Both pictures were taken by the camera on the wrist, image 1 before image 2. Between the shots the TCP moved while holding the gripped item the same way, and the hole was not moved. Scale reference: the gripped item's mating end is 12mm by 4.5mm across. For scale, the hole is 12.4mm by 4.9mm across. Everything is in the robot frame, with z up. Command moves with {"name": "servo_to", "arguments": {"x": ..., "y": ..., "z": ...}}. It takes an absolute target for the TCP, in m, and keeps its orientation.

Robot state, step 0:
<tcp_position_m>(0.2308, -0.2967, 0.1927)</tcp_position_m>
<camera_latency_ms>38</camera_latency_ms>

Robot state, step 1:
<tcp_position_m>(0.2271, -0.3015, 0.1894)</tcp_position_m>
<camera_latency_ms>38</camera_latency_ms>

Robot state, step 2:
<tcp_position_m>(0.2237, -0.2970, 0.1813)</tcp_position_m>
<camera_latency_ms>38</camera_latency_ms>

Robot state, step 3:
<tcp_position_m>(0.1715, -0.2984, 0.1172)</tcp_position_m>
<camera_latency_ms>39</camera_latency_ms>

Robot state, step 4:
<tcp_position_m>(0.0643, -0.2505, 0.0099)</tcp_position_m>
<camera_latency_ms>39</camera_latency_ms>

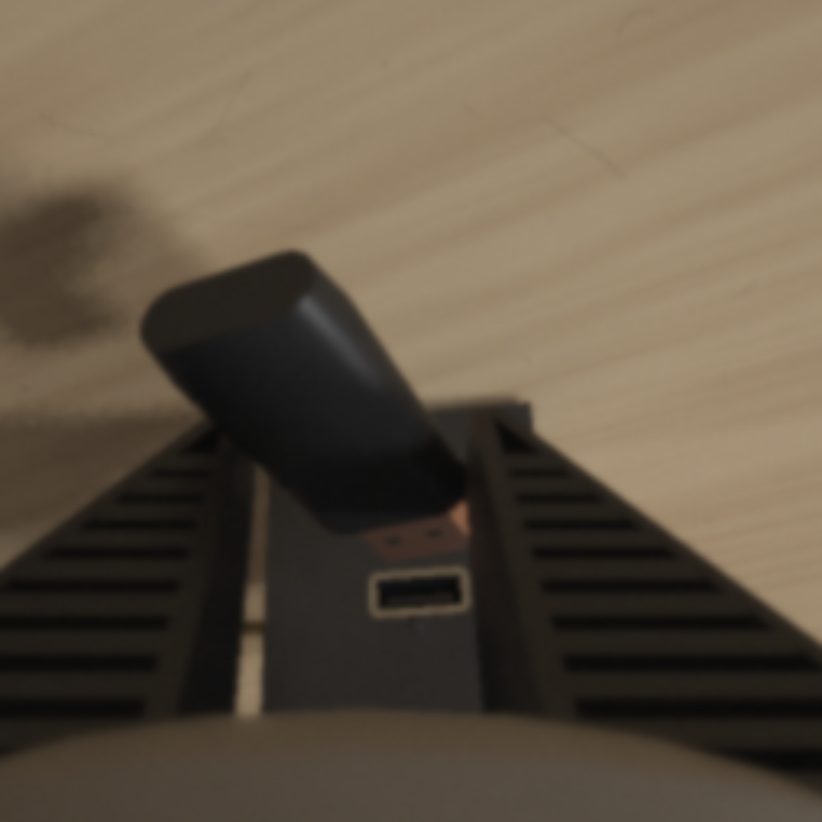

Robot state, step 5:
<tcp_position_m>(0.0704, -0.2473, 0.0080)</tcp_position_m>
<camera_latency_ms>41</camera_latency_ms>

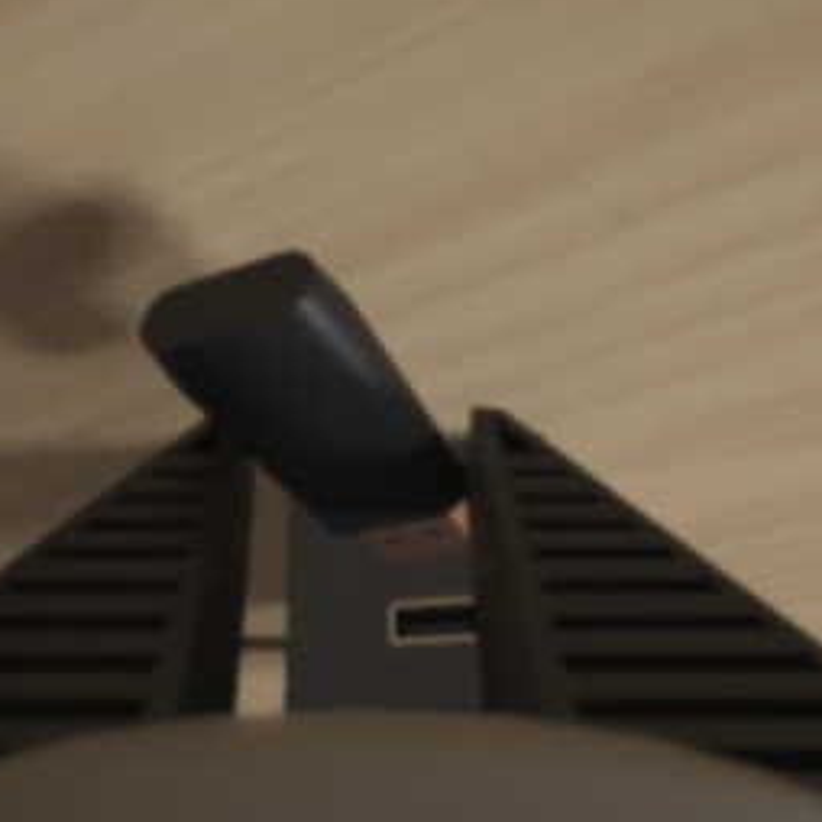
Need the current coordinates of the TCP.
(0.0704, -0.2473, 0.0080)

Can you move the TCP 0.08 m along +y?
{"name": "servo_to", "arguments": {"x": 0.0704, "y": -0.1673, "z": 0.0080}}

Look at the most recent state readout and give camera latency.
41 ms
